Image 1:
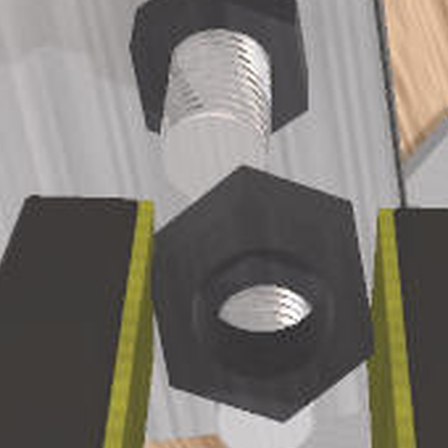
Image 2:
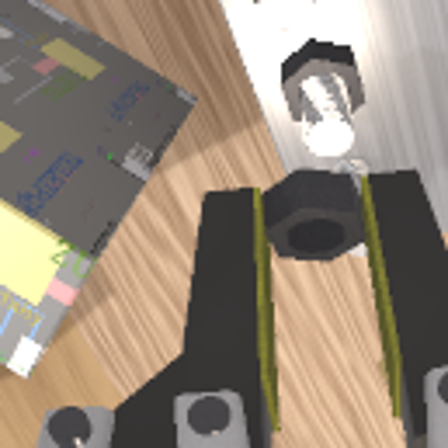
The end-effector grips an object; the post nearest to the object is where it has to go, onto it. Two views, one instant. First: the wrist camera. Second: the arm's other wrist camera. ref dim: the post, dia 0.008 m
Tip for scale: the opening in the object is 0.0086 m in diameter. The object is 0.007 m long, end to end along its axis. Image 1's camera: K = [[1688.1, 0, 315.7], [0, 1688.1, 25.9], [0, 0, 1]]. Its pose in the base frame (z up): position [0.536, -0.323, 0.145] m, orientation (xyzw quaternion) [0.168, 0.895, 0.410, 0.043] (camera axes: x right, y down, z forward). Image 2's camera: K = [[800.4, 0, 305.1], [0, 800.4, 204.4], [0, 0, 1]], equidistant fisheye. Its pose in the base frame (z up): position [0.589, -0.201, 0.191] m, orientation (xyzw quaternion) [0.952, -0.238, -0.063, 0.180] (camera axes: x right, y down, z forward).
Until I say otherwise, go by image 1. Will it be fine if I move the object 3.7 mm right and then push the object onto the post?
Not yet. That move goes the wrong way. Swing the object's tail end 12 degrees away from the camera, pivoting on its leading end. Move the object 3.7 mm left. Then slide it straight on.
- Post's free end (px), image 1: (213, 160)
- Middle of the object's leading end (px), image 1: (262, 269)
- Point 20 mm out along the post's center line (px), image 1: (199, 334)
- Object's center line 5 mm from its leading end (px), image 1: (262, 301)
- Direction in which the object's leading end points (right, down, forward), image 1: [-0.04, -0.25, 0.97]
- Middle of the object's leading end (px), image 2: (312, 196)
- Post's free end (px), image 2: (330, 138)
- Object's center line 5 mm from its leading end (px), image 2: (315, 225)
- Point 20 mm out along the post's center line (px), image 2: (343, 229)
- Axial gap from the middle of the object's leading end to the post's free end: 12.9 mm
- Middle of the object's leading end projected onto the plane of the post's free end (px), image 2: (306, 140)
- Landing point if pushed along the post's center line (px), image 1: (265, 163)

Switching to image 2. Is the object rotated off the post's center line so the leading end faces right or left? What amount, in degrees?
1 degree right
